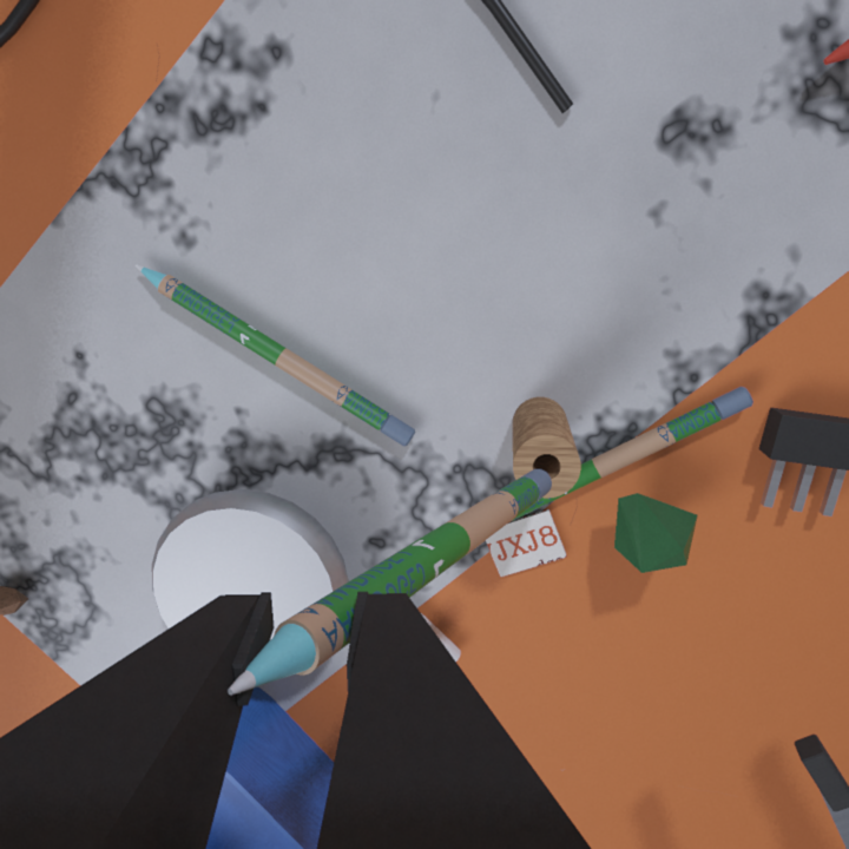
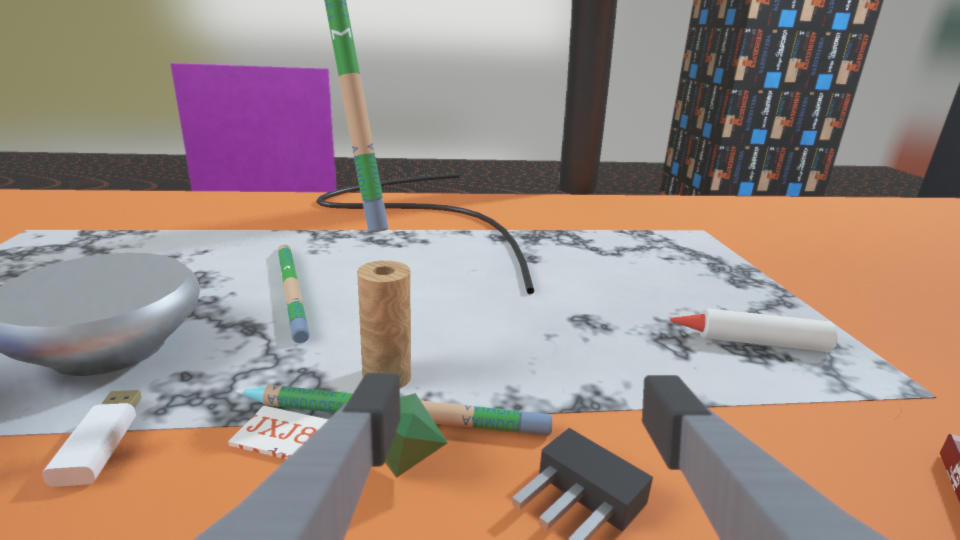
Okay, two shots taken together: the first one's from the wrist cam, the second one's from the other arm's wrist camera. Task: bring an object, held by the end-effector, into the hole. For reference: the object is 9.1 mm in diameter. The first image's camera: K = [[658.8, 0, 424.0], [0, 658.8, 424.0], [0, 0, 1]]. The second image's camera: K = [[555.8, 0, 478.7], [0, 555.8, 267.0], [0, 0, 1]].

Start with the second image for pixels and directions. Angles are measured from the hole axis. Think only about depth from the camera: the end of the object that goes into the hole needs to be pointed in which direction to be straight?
Away from the camera

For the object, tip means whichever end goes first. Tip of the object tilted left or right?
Right

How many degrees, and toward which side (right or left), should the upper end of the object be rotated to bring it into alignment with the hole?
9° to the right

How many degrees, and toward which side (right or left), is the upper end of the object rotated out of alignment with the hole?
9° to the left

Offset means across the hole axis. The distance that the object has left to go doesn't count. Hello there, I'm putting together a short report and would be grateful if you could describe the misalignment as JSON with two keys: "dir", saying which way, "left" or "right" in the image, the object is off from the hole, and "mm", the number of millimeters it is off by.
{"dir": "left", "mm": 1.8}

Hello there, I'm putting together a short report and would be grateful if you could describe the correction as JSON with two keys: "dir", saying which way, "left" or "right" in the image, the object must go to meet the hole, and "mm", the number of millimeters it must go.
{"dir": "right", "mm": 1.8}

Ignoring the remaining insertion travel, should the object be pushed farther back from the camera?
No.
